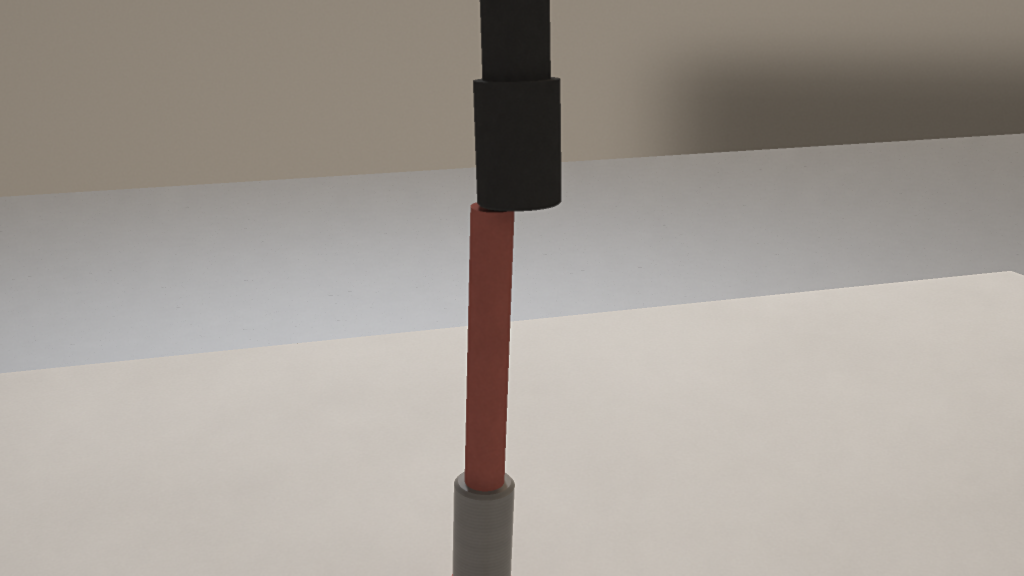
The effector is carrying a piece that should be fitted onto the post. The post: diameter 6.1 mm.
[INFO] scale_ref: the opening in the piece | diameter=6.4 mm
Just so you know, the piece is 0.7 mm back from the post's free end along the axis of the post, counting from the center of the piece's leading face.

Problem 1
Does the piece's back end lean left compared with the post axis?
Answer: yes
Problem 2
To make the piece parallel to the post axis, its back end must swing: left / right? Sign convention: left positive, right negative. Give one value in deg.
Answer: -3
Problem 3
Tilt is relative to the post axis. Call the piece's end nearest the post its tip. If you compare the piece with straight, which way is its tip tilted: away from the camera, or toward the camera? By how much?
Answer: Toward the camera, 4 degrees
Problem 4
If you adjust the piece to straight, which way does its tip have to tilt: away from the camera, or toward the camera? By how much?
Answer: Away from the camera, 4 degrees
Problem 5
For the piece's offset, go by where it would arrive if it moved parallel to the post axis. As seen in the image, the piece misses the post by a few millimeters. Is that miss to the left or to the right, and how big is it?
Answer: To the right, 3.7 mm
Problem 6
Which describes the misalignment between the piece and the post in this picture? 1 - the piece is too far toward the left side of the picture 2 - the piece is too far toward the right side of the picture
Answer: 2
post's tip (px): (492, 206)
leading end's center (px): (519, 203)
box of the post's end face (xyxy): [470, 200, 514, 212]
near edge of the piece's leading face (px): (519, 211)
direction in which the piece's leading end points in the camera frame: [0.02, 0.96, 0.27]
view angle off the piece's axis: 79 degrees
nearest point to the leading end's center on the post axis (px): (492, 202)
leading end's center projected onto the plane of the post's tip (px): (519, 208)
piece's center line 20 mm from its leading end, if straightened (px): (525, 54)
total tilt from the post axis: 5 degrees
